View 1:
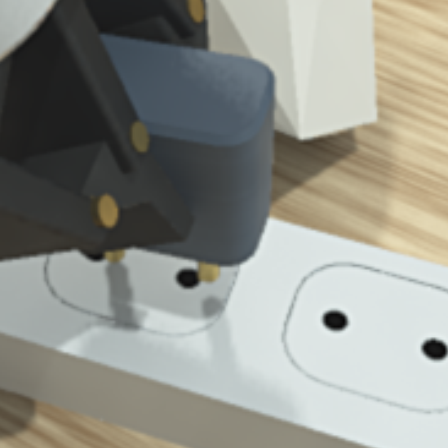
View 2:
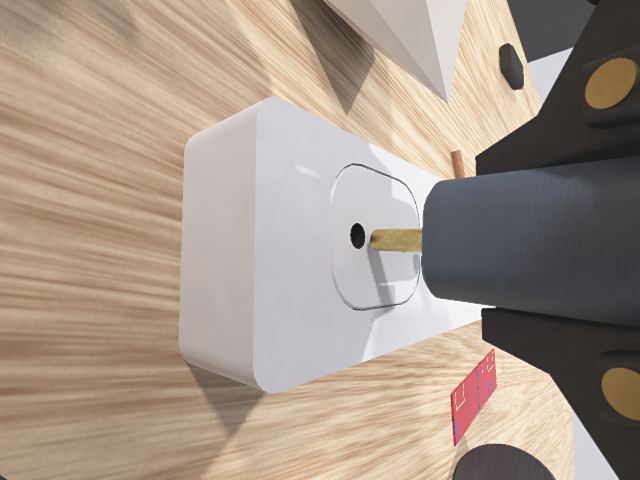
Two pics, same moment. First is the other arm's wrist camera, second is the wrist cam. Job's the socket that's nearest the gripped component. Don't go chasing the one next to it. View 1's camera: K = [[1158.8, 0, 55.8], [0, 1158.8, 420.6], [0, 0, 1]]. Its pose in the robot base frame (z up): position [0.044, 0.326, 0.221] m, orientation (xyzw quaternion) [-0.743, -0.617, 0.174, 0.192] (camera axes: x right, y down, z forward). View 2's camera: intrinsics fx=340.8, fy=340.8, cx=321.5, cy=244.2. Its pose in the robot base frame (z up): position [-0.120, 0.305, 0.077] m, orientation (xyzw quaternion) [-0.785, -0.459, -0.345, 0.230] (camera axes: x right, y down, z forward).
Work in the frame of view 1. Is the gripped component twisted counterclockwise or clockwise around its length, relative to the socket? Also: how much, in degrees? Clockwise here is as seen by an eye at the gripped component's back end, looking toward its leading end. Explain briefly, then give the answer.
Across its leading end, its midline runs from [104, 253] to [219, 277]
Matched to the socket, that would run from [105, 252] to [218, 278]
So it's rolled about 1° counterclockwise
Answer: 1° counterclockwise
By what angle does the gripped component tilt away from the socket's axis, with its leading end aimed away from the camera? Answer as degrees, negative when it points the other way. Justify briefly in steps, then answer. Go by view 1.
Leading end at [161, 265]
30 mm back along its center line: [151, 162]
If it were straight, that would be at [171, 157]
The difference has a component of 5.6 px towards the camera
At about 4.4 px/mm, that's 5.6 / 4.4 = 1.3 mm
Its back end leans asin(1.3 / 30) = 2° that way, so its leading end points away from the camera
Answer: 2
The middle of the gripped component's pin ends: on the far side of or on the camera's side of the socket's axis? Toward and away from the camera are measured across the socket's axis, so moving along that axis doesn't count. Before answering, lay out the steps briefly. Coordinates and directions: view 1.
View 1: leading end at [161, 265], socket at [142, 264]
View 2: leading end at [401, 241], socket at [383, 239]
Let g be the gap along the axis, d the offset away from view 1's camera, and s the offset to the right in view 1
s ≈ 3.7 mm
In view 1 it looks 0.2 mm out along the axis: 0.61 g + 0.79 d - 0.01 s = 0.2
In view 2 it looks 3.9 mm out along the axis: 0.86 g - 0.08 d + 0.5 s = 3.9
Solving: g = 2.3 mm, d = -1.4 mm
Answer: Camera's side
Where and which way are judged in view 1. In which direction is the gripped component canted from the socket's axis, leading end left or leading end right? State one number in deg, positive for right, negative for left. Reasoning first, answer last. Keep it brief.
Leading end at [161, 265]
30 mm back along its center line: [151, 162]
If it were straight, that would be at [171, 157]
The difference has a component of 18.8 px left
At about 5.86 px/mm, that's 18.8 / 5.86 = 3.2 mm
Its back end leans asin(3.2 / 30) = 6° that way, so its leading end points right
Answer: 6
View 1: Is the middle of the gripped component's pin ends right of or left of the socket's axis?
Right
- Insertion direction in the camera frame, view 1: [0.02, 0.50, 0.87]
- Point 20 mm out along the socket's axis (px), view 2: [481, 232]
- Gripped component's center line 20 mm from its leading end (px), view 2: [497, 243]
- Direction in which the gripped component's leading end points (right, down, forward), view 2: [-0.69, -0.02, 0.73]
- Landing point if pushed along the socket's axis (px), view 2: [392, 242]
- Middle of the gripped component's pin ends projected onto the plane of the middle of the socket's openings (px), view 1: [160, 272]
